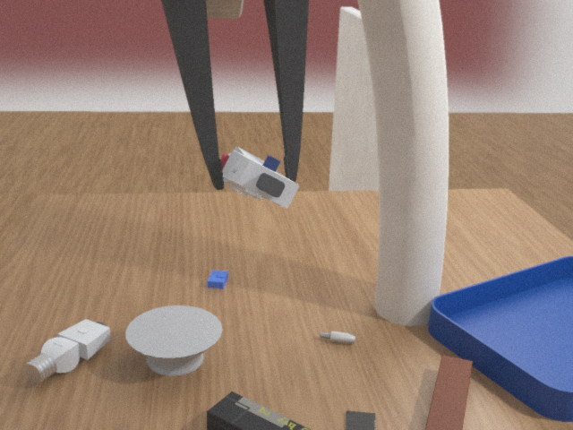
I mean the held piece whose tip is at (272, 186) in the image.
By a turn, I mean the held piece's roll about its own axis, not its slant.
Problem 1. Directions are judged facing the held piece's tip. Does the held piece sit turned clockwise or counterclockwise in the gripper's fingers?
clockwise
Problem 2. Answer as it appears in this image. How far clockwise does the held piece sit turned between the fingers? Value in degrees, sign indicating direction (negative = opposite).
30.1
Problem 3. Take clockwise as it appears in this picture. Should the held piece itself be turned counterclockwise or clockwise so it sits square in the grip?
counterclockwise
